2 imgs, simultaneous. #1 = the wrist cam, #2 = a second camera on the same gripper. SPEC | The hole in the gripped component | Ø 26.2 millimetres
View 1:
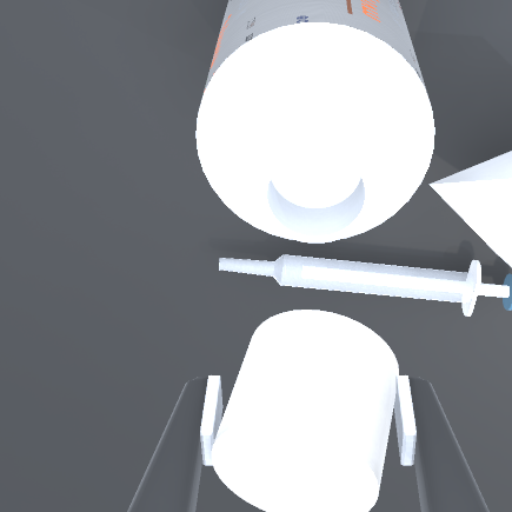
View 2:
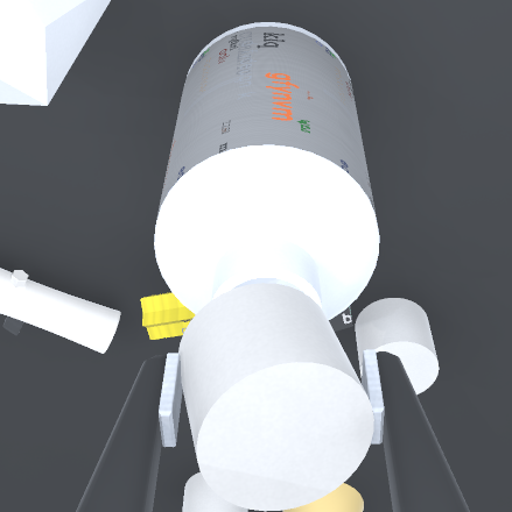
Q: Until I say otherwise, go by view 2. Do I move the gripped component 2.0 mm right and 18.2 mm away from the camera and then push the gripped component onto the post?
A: No. Tilt the gripped component's rear end 12° left and 9° away from the camera, pivoting on its leading end. Then make that move, and guide it straight on.
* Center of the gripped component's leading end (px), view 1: (323, 361)
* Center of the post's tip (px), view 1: (316, 195)
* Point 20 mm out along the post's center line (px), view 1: (317, 248)
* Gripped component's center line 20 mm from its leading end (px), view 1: (299, 451)
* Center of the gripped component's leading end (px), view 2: (255, 350)
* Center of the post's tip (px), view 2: (266, 313)
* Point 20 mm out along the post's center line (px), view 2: (265, 377)
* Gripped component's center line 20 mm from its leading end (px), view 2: (280, 420)
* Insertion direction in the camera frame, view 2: [0.00, -0.51, 0.86]
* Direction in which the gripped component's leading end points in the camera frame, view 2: [-0.22, -0.37, 0.90]
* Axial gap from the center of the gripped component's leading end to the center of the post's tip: 31.3 mm
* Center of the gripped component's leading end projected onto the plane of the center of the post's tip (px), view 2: (258, 249)
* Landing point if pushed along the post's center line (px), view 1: (321, 265)
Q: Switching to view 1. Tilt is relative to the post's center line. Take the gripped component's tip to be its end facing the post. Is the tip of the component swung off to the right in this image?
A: Yes.
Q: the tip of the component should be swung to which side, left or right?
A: left
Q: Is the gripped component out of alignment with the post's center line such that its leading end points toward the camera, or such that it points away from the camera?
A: Toward
